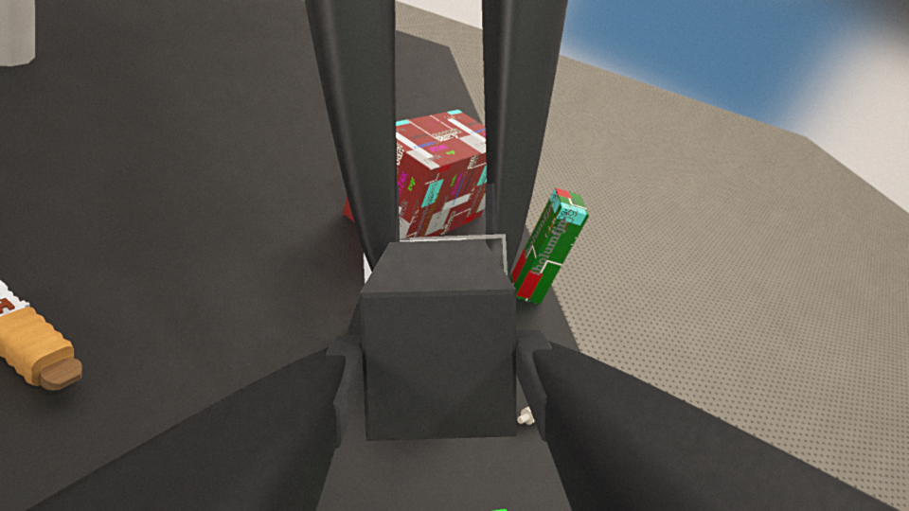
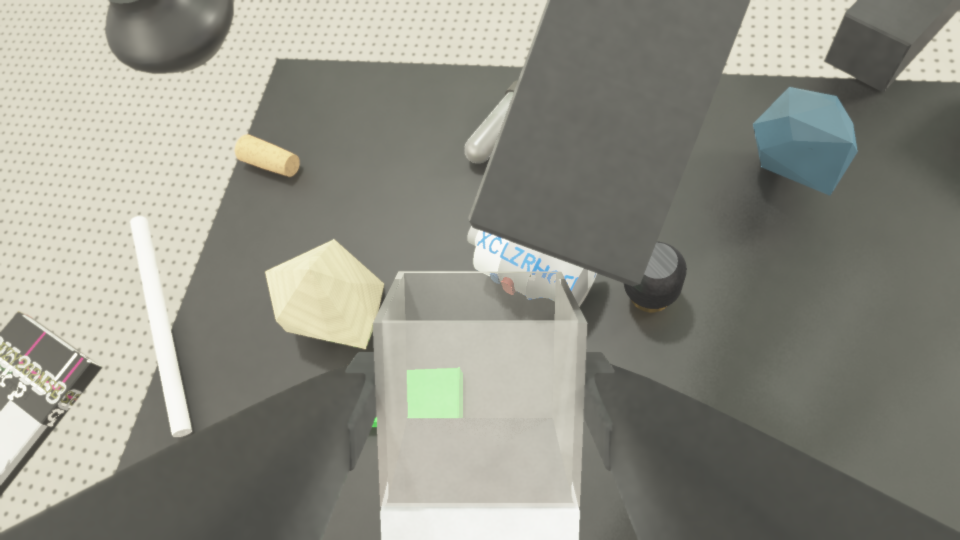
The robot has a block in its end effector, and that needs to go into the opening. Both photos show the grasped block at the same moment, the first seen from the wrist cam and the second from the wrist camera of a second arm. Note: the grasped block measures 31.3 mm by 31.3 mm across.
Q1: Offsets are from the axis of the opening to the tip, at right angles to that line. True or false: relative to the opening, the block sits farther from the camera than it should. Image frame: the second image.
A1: False
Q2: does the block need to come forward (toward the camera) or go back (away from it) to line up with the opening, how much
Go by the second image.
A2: back, 1 mm
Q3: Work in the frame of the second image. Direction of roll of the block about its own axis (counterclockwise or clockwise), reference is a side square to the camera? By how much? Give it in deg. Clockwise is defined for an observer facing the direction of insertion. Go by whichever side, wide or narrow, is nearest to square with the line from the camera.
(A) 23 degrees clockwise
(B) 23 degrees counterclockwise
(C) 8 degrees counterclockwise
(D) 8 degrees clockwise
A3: C
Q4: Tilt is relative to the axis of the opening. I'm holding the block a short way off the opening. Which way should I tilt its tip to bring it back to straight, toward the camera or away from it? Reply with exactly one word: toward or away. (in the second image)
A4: away
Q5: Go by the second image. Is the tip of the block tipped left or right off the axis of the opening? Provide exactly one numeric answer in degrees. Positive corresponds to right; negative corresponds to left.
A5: -20
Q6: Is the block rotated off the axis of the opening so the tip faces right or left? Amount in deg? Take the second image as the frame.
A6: Left, 20 degrees
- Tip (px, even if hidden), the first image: (437, 286)
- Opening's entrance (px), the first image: (461, 287)
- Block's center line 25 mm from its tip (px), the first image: (438, 302)
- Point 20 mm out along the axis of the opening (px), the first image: (484, 289)
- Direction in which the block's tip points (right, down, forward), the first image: [-0.03, -0.14, 0.99]
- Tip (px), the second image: (542, 251)
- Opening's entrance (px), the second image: (480, 293)
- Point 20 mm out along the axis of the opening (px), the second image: (480, 193)
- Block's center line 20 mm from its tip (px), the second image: (579, 153)
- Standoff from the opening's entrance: 9 mm
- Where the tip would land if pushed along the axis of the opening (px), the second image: (541, 295)
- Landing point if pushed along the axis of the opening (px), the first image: (429, 285)
